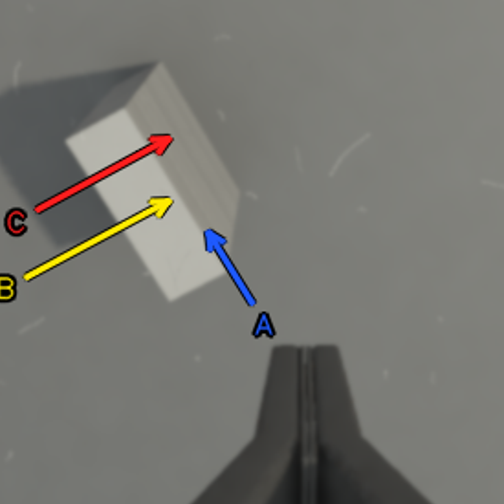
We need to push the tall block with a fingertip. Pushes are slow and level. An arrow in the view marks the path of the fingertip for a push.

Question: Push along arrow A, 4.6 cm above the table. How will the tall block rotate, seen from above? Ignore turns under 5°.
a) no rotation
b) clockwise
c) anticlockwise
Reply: a
